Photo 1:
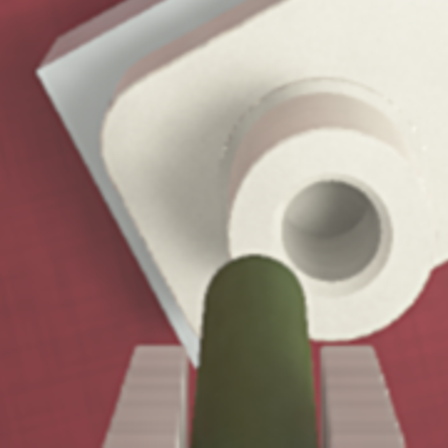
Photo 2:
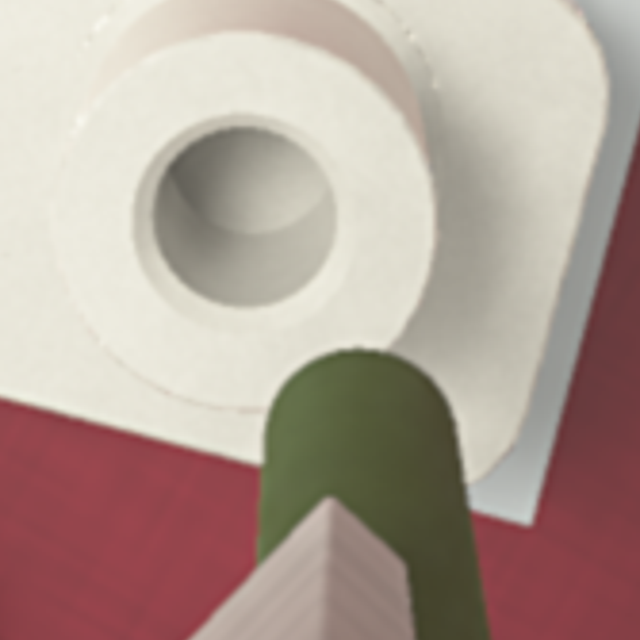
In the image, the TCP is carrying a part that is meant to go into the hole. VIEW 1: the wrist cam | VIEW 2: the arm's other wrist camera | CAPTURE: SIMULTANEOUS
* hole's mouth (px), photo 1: (331, 235)
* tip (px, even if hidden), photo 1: (254, 300)
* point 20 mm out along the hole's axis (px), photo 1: (340, 295)
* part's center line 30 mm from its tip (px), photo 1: (254, 425)
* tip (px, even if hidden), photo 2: (360, 431)
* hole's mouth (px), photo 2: (244, 224)
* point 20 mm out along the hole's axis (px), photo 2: (233, 329)
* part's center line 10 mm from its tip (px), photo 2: (364, 504)
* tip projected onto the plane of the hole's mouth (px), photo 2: (354, 314)
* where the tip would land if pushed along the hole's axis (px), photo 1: (254, 240)
